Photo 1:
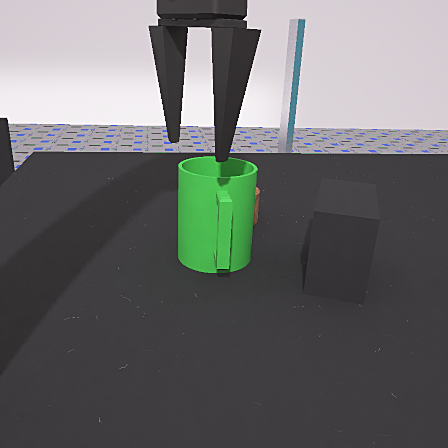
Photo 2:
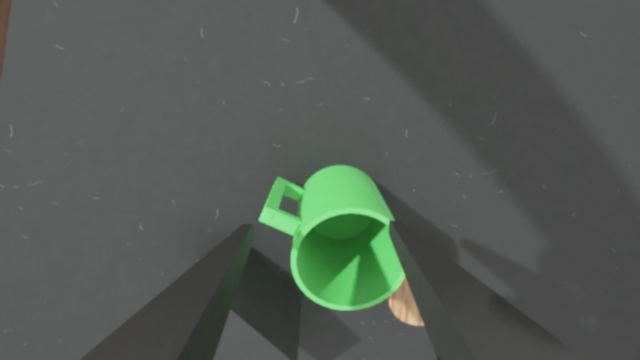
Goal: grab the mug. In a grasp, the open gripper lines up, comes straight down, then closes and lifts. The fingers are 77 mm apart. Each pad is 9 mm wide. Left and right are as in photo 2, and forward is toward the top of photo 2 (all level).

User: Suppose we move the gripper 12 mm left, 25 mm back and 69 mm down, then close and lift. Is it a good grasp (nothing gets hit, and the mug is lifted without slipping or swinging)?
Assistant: Yes.

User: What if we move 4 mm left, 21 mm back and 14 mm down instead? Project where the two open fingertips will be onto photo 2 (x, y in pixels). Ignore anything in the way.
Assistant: (253, 249) and (374, 246)

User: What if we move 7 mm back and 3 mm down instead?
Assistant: (255, 237) and (386, 234)

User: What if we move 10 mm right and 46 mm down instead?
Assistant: (280, 199) and (387, 196)

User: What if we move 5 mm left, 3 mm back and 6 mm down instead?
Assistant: (248, 229) and (378, 226)
